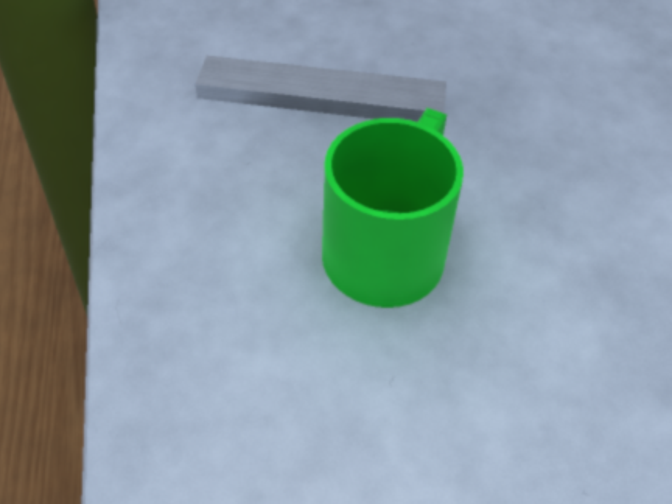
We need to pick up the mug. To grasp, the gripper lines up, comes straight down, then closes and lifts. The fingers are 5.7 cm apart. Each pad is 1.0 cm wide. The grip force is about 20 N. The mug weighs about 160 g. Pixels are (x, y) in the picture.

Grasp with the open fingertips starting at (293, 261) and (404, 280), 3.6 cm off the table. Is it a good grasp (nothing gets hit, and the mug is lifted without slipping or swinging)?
No
